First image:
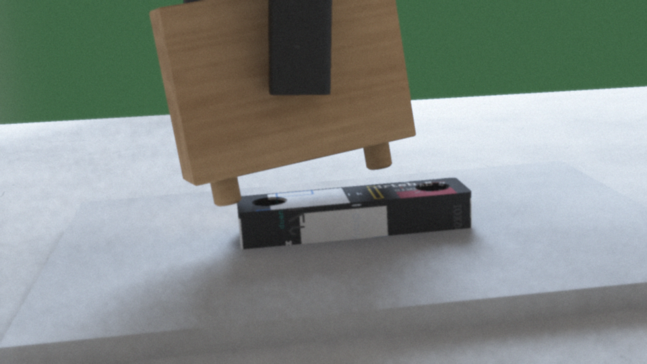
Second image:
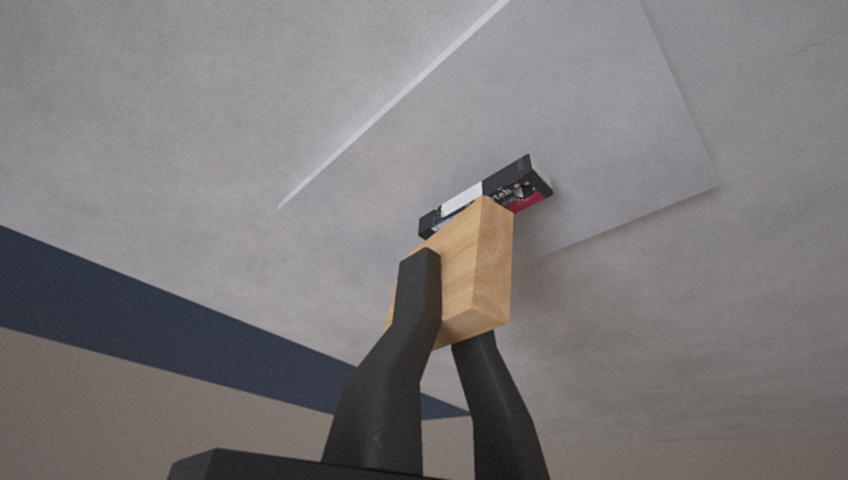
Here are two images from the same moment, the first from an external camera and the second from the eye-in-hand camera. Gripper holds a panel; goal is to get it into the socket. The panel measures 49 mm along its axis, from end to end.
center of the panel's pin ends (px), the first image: (306, 185)
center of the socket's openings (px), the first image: (351, 194)
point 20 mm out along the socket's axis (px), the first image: (347, 115)
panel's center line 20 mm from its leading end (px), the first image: (292, 107)
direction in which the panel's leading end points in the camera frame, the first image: [0.17, 0.97, 0.18]
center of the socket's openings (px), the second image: (480, 216)
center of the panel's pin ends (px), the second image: (452, 225)
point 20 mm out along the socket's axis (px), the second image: (482, 256)
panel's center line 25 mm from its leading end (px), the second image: (444, 277)
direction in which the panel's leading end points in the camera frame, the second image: [0.17, -0.80, 0.57]
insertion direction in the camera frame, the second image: [0.05, -0.80, 0.60]
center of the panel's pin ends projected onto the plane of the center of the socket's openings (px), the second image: (452, 221)
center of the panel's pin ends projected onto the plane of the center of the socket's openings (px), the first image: (306, 193)
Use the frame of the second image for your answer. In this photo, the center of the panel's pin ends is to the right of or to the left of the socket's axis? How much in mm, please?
left, 12 mm
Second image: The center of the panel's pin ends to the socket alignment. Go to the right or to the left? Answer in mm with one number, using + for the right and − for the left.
12
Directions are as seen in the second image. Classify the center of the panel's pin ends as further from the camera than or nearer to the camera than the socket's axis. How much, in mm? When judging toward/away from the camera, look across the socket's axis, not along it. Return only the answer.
further, 3 mm
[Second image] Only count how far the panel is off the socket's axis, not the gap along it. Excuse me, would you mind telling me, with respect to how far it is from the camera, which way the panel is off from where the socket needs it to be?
Too far from the camera
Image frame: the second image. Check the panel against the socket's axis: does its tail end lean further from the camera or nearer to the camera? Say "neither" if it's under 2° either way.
neither
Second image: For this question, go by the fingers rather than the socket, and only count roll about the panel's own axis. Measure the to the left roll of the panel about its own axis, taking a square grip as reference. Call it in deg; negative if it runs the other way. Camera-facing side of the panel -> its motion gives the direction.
14.3
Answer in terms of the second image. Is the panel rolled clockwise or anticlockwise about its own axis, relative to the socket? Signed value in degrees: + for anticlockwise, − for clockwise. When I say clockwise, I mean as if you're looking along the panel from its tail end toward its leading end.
14.1
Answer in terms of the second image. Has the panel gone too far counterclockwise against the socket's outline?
Yes
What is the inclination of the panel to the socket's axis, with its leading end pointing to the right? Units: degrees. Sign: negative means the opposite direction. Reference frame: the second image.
7.0
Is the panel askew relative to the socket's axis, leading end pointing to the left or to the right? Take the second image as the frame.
right
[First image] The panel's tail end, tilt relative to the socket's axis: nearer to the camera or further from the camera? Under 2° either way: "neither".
further
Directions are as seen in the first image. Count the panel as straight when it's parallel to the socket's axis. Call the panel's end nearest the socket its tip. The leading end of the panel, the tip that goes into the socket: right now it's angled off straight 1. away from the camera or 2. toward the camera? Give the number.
2
